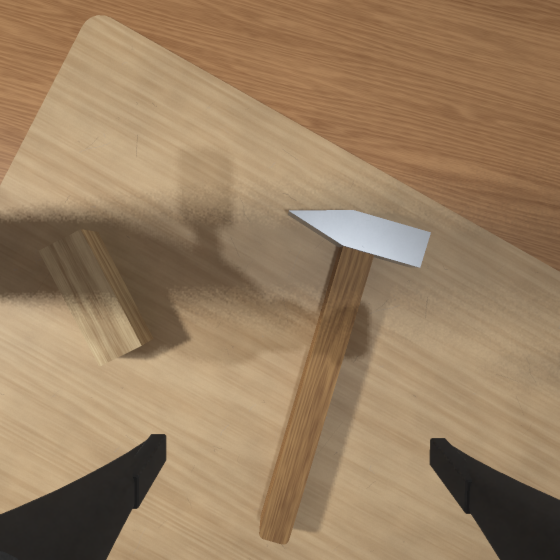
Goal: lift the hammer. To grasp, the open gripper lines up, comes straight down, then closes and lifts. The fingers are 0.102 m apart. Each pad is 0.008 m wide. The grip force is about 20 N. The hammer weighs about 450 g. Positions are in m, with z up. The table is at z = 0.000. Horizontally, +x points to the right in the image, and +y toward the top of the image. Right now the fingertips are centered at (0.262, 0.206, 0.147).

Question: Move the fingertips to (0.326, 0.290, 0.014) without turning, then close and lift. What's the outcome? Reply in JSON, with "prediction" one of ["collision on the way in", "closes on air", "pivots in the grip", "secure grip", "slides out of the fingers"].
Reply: {"prediction": "secure grip"}

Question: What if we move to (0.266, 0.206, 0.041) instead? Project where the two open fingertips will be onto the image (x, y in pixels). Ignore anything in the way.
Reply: (221, 370) and (374, 372)

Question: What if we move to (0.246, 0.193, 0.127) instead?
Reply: (144, 452) and (374, 455)
